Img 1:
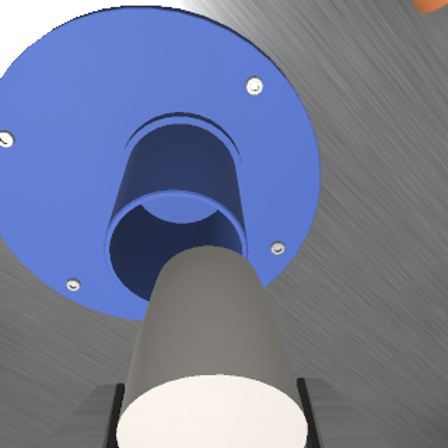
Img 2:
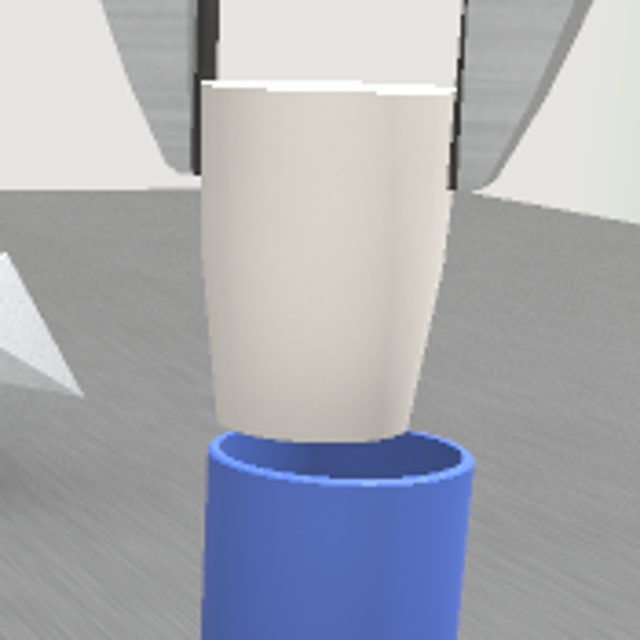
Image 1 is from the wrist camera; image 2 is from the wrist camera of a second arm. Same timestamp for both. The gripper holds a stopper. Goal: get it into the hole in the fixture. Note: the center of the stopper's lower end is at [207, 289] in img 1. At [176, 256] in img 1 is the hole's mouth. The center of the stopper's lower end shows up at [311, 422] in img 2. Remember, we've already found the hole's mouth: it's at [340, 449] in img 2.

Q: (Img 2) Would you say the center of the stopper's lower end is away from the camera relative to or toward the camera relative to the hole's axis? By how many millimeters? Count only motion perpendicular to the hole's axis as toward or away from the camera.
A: 11.1 mm away

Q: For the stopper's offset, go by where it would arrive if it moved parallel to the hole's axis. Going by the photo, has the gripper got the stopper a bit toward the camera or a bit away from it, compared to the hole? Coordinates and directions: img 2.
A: A bit away from the camera, 11.1 mm.

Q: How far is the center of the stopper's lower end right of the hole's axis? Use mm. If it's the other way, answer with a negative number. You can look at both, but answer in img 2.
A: -3.9
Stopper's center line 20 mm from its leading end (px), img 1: [209, 348]
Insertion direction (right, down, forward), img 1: [-0.02, -0.58, 0.82]
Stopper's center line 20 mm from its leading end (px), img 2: [321, 268]
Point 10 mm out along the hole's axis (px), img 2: [345, 371]
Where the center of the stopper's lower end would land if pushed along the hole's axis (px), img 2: [311, 429]
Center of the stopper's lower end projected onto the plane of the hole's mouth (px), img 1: [207, 286]
